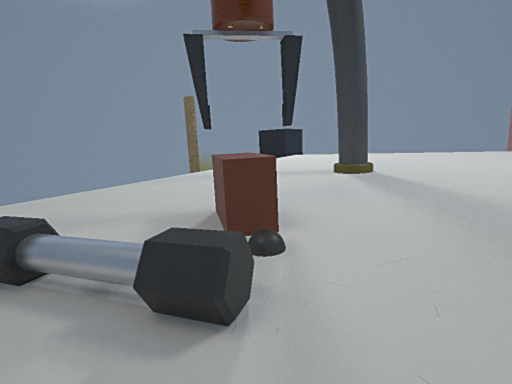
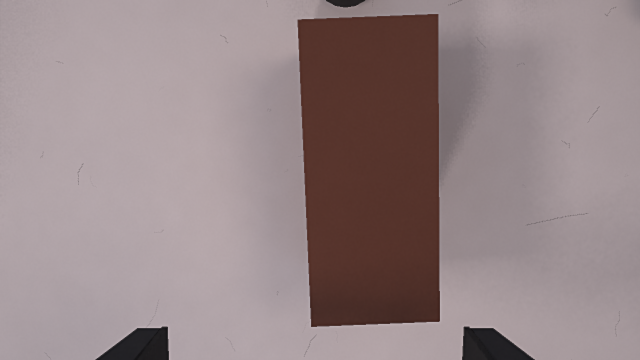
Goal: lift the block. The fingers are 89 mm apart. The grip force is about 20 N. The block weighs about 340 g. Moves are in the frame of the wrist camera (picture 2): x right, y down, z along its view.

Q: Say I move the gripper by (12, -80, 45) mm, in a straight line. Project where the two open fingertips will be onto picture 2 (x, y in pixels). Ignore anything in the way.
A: (235, 105) and (455, 106)

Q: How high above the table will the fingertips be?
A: 46 mm

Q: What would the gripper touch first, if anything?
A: Nothing
